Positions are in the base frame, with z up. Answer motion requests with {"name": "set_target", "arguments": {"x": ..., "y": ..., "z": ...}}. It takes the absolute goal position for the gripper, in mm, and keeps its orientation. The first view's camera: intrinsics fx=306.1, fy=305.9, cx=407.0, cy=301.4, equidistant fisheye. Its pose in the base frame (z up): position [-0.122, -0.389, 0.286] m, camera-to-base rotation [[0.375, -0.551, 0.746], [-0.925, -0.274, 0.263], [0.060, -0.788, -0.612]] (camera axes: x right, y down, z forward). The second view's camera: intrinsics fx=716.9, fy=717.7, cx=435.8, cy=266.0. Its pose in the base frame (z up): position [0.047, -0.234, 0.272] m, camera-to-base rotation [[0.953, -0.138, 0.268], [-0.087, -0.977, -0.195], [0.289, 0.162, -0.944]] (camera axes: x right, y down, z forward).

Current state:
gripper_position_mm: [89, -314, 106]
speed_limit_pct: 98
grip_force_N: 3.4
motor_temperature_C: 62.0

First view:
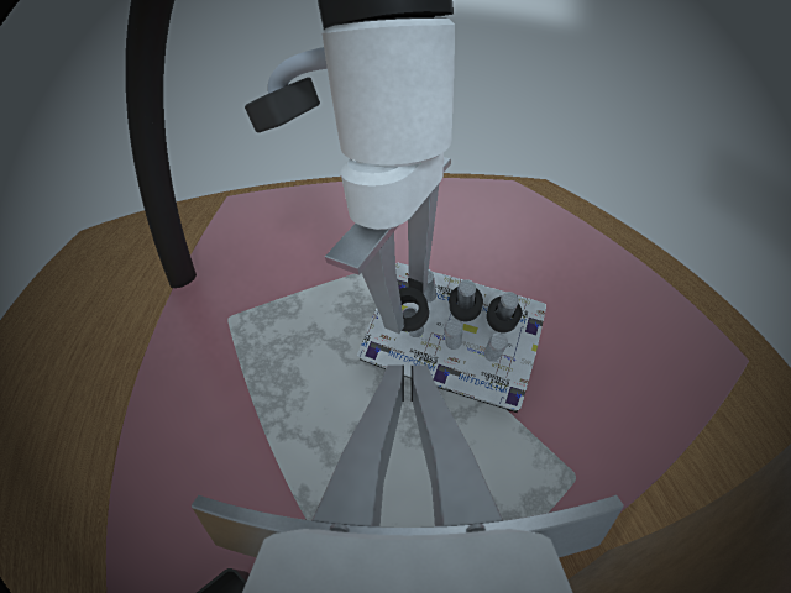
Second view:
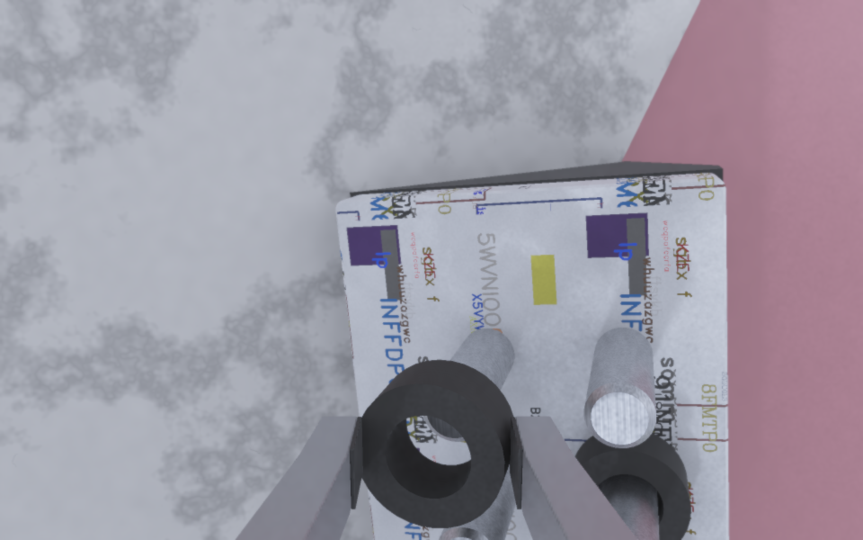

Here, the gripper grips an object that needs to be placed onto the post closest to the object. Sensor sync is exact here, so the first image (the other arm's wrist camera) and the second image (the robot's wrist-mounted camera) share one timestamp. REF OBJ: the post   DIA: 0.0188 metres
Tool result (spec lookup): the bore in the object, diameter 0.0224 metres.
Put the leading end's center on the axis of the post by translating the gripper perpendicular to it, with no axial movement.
{"name": "set_target", "arguments": {"x": 89, "y": -313, "z": 106}}
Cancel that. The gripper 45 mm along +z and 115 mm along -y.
{"name": "set_target", "arguments": {"x": 89, "y": -429, "z": 151}}
